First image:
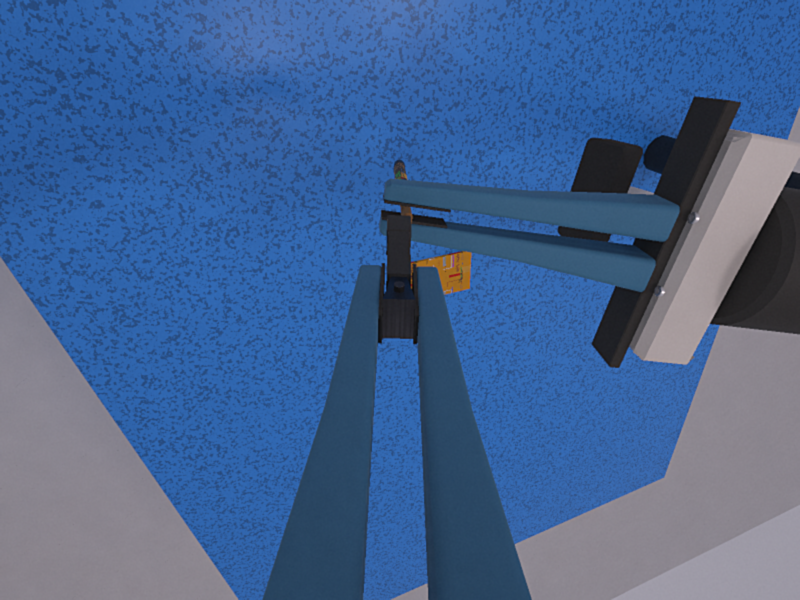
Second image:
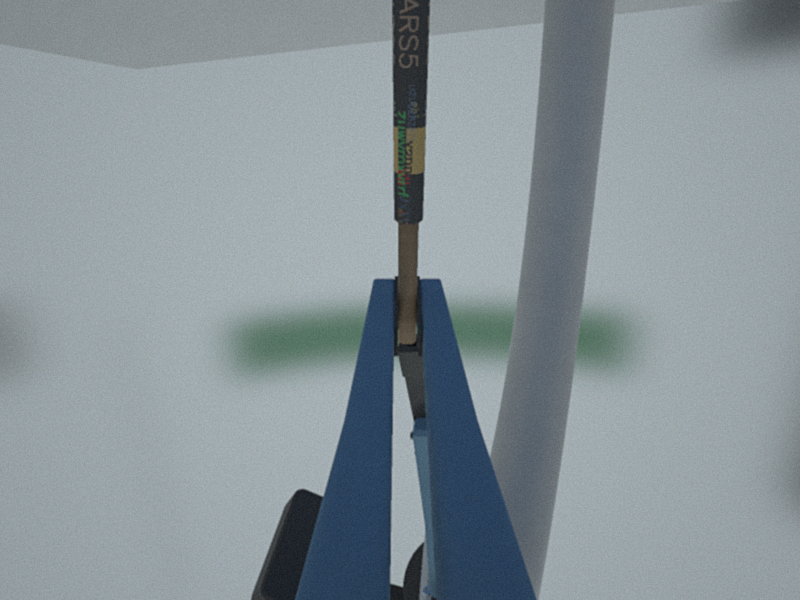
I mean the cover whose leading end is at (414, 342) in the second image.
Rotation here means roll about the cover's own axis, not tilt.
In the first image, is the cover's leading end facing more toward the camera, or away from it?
Away
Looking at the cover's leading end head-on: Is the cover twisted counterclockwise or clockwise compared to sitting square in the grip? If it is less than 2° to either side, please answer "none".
none
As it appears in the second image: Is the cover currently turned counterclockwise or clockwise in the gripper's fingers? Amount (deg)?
0°
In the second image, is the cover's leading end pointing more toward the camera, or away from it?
Toward
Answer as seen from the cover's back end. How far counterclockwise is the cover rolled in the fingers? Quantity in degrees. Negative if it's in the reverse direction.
0
